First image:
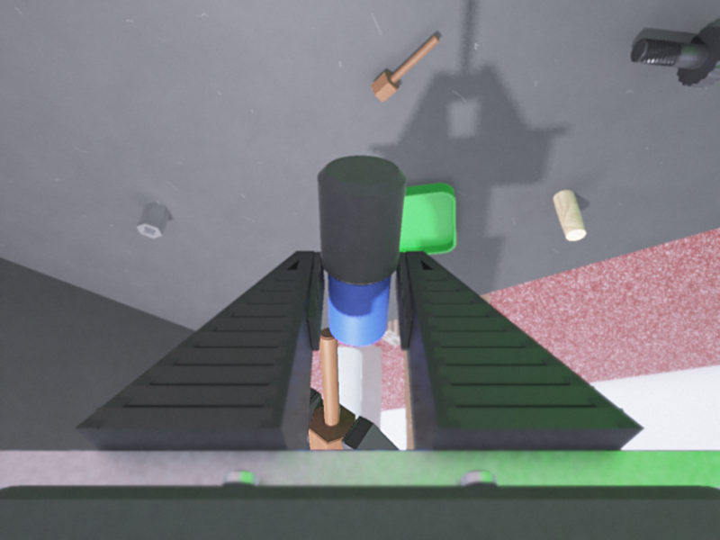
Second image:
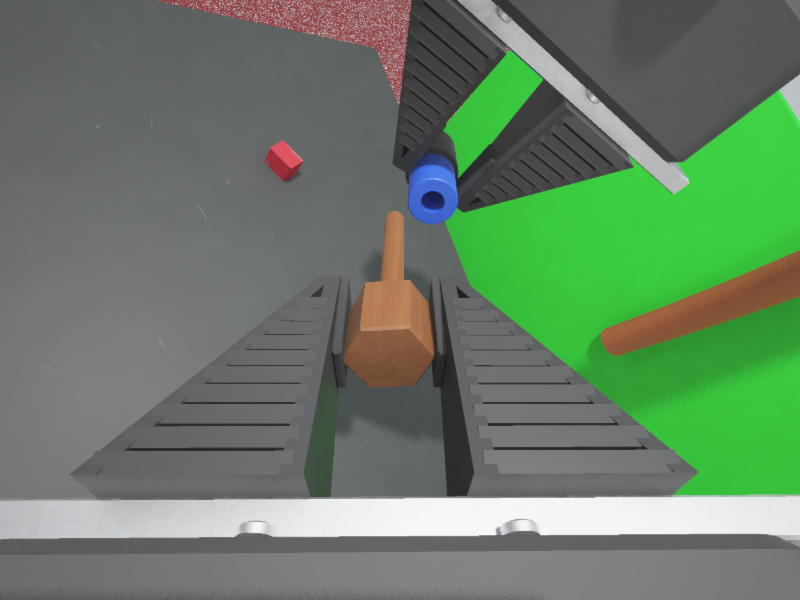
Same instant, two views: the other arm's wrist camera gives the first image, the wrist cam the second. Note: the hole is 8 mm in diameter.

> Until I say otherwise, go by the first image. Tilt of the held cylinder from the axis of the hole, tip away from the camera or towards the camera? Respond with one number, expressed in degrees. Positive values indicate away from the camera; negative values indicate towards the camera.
+3
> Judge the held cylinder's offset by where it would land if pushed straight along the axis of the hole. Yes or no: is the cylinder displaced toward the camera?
No
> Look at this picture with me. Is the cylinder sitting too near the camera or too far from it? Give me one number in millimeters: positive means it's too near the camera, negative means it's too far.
-7.7 mm
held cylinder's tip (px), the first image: [328, 332]
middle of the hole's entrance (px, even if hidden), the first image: [358, 325]
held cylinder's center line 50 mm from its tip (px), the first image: [333, 428]
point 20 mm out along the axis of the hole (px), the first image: [357, 370]
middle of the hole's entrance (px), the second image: [432, 202]
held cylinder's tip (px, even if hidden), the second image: [394, 218]
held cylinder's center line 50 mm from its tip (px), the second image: [390, 322]
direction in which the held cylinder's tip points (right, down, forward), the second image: [0.01, -0.60, 0.80]
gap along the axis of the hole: 10.6 mm
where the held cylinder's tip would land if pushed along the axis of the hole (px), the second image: [396, 203]
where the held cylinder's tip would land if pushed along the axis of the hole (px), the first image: [327, 307]
